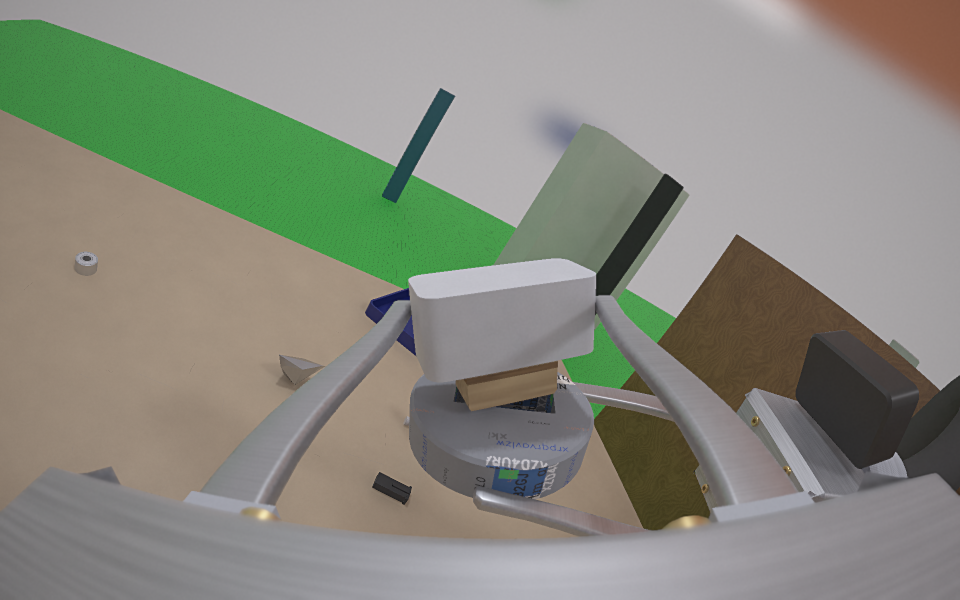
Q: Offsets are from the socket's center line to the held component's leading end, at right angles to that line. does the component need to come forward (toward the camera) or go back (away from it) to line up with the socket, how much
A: back, 5 mm
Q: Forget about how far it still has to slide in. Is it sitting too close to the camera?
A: Yes
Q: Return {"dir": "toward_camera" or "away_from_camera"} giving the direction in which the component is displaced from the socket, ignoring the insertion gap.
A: {"dir": "toward_camera"}
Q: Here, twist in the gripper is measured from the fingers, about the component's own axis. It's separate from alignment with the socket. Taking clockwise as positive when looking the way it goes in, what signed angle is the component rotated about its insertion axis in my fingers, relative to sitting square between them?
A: -21°
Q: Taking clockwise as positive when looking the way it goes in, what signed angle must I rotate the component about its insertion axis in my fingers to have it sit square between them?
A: 21°
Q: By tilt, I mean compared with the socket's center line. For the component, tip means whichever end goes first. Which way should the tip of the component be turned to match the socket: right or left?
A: Left
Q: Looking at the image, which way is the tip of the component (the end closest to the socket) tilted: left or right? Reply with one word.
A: right
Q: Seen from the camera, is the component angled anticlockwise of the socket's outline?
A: Yes
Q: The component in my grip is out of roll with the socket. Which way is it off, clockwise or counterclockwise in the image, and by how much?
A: Counterclockwise, by 21°.
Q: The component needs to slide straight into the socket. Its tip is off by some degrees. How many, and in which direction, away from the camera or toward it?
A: 5 degrees, toward the camera.
